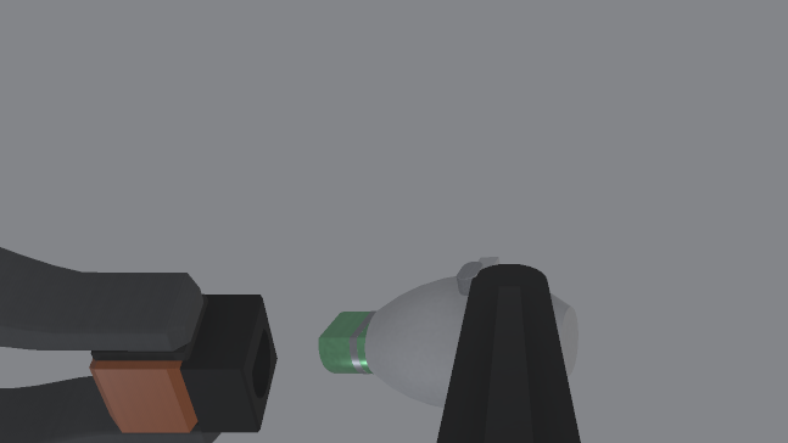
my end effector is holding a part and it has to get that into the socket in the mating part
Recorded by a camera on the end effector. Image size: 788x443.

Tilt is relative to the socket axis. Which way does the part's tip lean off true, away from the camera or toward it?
Away

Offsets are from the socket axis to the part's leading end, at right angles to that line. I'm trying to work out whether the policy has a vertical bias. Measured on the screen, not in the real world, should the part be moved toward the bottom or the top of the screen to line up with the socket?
Bottom

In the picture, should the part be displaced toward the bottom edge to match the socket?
Yes

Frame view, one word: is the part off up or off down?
up

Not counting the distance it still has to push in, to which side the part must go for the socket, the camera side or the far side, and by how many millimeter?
To the far side, 1.9 mm.

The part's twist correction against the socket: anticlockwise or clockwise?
The twist correction is anticlockwise.
